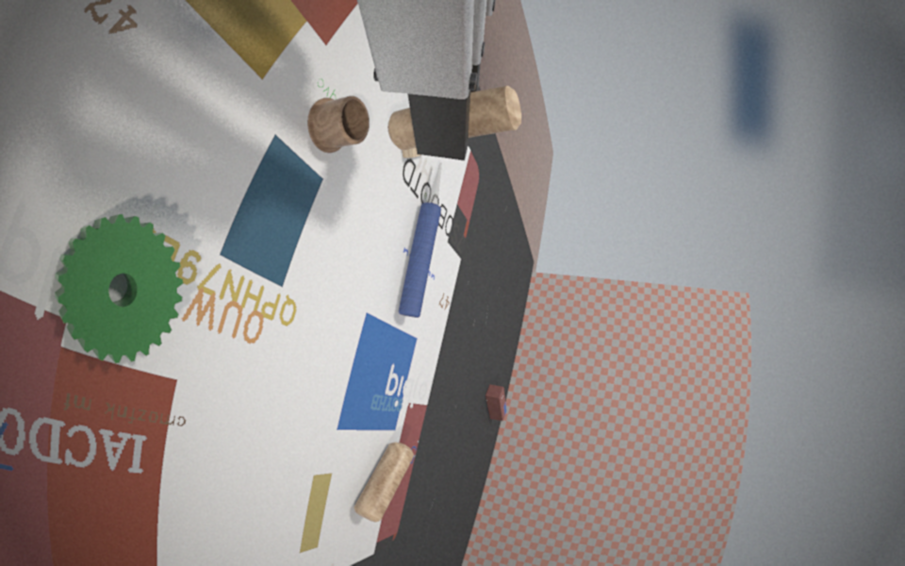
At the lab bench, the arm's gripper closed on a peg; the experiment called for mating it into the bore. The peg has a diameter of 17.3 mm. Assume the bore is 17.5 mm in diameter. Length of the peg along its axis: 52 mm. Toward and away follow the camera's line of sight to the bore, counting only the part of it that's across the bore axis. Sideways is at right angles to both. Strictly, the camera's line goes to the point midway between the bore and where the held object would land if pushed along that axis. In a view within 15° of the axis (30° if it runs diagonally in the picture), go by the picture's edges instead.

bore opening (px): [355, 119]
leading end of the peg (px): [396, 131]
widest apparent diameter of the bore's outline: 41 px
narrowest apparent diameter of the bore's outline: 26 px
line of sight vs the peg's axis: 61°
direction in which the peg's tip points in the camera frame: [-0.92, 0.03, 0.40]
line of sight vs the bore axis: 52°
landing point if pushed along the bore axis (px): [371, 135]

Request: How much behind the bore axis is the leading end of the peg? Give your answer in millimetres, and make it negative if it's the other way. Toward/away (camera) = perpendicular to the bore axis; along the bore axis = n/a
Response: 9.9

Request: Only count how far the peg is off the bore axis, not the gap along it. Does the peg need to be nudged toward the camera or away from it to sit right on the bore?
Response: Toward it

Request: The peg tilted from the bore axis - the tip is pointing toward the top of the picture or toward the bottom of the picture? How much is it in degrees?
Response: down, 6°

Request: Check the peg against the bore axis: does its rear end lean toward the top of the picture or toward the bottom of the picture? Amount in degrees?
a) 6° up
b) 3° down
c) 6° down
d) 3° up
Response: a

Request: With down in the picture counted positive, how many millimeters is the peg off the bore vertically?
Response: 7.9 mm

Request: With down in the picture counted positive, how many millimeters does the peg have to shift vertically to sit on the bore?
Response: -7.9 mm
